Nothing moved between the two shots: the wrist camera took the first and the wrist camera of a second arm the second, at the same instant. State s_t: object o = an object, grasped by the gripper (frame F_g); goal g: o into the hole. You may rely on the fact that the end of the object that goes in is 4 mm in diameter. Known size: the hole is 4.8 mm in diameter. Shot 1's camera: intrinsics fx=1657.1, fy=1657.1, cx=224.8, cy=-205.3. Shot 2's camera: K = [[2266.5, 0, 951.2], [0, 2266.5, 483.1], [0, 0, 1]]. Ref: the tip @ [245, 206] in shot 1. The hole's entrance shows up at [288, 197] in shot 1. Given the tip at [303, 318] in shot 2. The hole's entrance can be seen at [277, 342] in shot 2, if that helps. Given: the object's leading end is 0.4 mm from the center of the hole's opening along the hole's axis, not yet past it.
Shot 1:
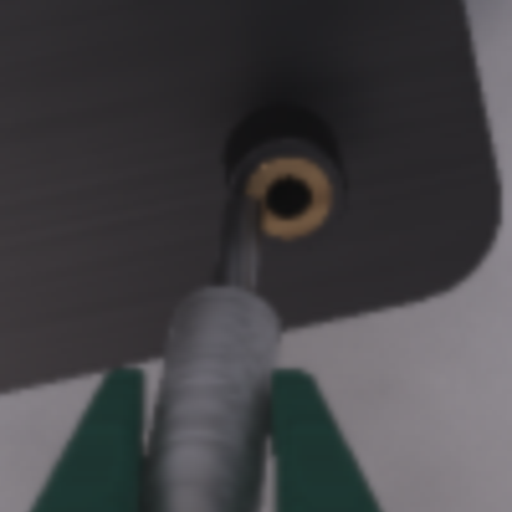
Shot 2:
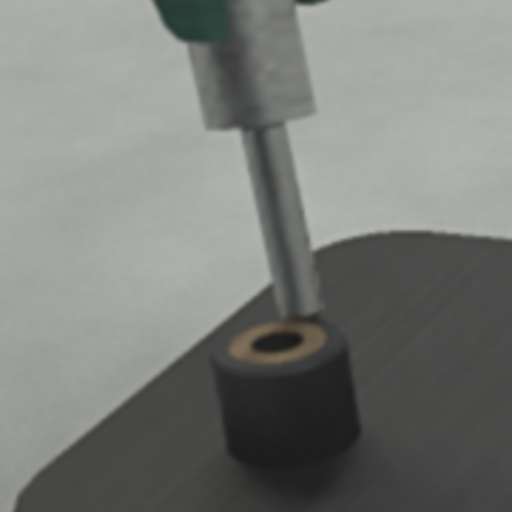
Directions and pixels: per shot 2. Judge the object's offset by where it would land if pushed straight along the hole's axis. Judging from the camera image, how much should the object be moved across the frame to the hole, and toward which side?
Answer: 3 mm toward the left
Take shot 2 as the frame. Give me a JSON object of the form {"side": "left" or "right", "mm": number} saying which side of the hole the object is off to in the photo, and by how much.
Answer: {"side": "right", "mm": 3}
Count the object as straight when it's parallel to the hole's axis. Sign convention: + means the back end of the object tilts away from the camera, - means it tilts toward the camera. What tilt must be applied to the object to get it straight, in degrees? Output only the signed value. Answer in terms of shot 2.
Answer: -13.9
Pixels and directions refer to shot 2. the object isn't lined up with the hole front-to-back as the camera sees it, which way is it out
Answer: back, away from the camera
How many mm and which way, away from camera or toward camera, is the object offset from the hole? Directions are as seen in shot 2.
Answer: 4 mm away from the camera.
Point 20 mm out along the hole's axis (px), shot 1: [306, 296]
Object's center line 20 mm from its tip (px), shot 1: [223, 346]
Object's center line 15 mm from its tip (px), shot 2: [268, 154]
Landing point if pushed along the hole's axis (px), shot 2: [303, 322]
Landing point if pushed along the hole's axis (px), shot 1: [245, 204]
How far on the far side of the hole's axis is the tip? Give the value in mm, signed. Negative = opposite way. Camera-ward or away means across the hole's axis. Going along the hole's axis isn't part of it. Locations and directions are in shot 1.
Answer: 0
